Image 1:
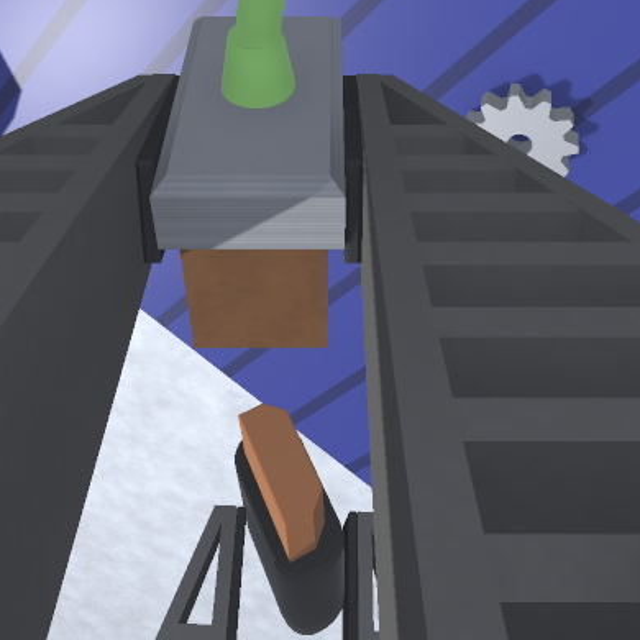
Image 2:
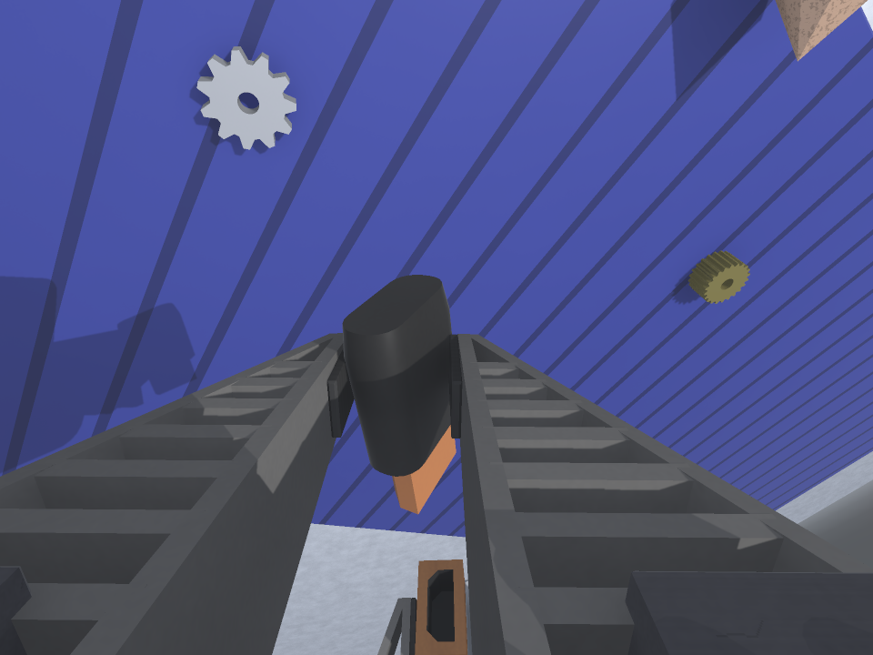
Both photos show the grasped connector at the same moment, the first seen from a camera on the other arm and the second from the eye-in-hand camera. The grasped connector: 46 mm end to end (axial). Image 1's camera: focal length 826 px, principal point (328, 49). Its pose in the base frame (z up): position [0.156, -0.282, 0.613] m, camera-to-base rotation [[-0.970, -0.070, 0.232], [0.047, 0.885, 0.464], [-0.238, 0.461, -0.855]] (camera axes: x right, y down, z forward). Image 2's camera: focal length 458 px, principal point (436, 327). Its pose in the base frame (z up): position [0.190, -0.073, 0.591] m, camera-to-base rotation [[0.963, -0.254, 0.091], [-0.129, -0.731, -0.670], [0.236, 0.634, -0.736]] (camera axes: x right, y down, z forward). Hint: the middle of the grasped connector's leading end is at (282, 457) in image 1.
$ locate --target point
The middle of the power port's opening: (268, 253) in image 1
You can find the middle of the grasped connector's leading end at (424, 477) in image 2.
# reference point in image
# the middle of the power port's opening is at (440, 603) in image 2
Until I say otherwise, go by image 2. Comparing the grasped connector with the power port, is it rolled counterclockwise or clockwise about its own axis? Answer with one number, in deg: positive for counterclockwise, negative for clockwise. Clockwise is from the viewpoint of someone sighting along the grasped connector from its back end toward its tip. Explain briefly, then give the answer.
Across its tip, its midline runs from (410, 472) to (438, 482)
Matched to the power port, that would run from (408, 478) to (440, 476)
So it's rolled about 26° clockwise
So: -26
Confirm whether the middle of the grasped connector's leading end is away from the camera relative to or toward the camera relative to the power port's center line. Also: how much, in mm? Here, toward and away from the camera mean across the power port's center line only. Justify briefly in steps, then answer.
Image 2: tip at (424, 477), power port at (440, 603)
Image 1: tip at (282, 457), power port at (268, 253)
Let g be the gap along the axis, d the offset away from image 2's camera, and s the offset to the right in image 2
s ≈ 1.1 mm
In image 2 it looks 25.1 mm out along the axis: 0.4 g + 0.92 d - 0.01 s = 25.1
In image 1 it looks 30.7 mm out along the axis: 0.67 g - 0.72 d - 0.2 s = 30.7
Solving: g = 51.4 mm, d = 4.9 mm
So: away, 4.9 mm
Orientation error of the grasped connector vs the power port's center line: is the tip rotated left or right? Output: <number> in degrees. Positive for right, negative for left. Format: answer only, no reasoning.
0
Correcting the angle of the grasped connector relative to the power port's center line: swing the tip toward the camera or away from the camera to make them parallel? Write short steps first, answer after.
If it were straight, the grasped connector would be seen about 37° from end-on
It's seen about 42° from end-on
Its back end leans 42 - 37 = 5° away from the camera, so its tip points toward the camera
So: away
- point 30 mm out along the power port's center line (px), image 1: (277, 406)
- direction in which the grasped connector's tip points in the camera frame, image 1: [-0.02, -0.77, -0.64]
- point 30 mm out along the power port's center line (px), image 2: (431, 548)
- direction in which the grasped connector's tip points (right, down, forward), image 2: [0.10, 0.86, 0.50]
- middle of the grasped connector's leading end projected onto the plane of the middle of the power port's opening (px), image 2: (441, 585)
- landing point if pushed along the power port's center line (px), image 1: (268, 220)
